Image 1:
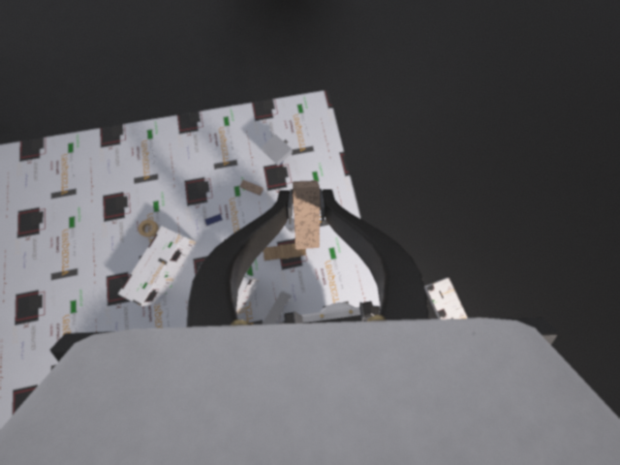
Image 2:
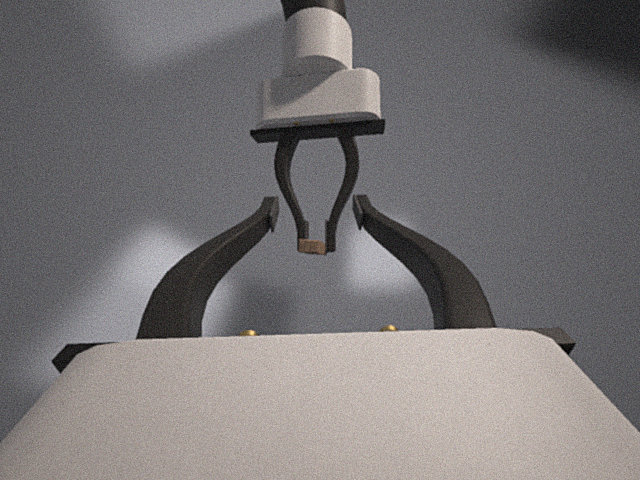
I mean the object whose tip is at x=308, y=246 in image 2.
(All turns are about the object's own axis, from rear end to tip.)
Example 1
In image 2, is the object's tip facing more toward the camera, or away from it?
Toward
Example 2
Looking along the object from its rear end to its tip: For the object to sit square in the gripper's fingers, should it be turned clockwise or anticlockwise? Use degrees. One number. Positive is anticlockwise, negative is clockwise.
-4
